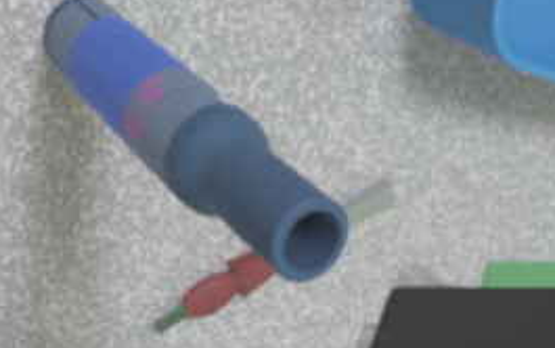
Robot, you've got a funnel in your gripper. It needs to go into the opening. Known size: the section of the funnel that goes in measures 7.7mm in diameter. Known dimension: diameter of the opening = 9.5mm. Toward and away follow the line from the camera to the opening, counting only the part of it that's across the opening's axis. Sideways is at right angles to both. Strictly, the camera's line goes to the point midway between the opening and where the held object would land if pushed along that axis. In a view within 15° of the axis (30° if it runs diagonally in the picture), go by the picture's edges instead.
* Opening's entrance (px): x=312, y=242
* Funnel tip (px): x=408, y=284
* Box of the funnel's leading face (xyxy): [389, 262, 427, 305]
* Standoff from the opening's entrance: 16.9 mm
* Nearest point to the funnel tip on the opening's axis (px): x=383, y=300
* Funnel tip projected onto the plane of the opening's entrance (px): x=336, y=228

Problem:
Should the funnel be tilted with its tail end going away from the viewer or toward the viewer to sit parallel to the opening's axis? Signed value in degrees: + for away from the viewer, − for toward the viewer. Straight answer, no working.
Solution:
-1

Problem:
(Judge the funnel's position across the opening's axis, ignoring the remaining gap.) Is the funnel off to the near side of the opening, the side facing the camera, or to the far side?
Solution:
far
